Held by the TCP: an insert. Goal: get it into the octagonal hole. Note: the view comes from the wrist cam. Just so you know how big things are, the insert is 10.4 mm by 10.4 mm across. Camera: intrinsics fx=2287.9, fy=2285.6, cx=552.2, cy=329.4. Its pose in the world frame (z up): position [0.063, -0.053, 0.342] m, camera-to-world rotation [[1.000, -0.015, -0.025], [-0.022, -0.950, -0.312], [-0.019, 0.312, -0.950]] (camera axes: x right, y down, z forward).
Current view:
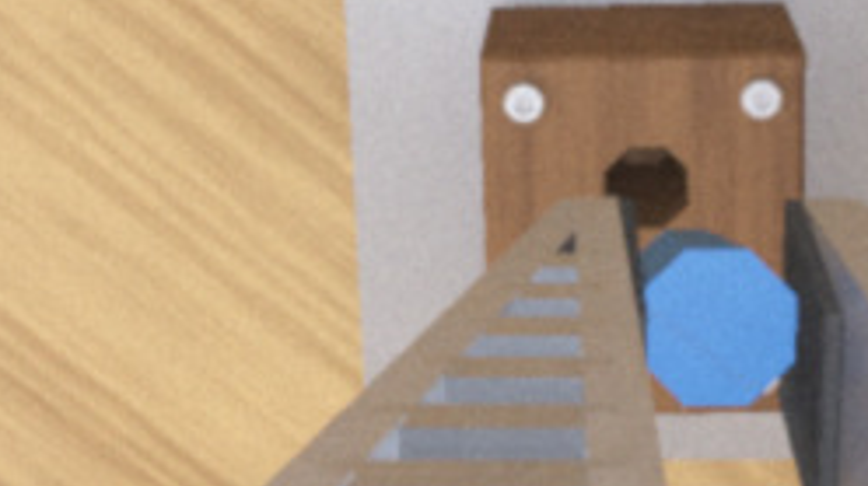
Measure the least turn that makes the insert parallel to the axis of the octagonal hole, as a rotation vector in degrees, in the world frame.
[15, 1, 0]

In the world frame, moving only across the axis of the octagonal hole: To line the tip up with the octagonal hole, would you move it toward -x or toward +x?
-x

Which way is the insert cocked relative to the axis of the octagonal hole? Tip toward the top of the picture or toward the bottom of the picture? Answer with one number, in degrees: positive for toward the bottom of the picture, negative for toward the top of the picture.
15

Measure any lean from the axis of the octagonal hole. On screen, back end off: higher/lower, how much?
Higher, 15°

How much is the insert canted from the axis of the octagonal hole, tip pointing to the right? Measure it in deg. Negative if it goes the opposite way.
1

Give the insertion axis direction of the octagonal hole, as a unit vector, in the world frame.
[0.00, 0.00, -1.00]

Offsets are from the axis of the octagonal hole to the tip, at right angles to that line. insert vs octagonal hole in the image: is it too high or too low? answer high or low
high

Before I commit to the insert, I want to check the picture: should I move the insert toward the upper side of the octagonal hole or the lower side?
Move it toward the lower side in the picture.

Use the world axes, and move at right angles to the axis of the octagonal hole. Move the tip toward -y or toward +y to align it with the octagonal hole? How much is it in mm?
2 mm -y

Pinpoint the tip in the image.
(685, 278)

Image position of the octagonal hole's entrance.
(646, 188)

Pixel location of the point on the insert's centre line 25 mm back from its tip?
(691, 287)

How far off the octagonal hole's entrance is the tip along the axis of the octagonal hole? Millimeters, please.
Unclear from nearly end-on: about 20 to 49 mm. A side view would help.

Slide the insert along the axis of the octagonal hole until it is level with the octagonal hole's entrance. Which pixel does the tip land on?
(672, 175)

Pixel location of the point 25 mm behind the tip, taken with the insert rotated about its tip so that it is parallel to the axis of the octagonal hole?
(694, 354)

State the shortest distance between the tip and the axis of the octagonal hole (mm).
4
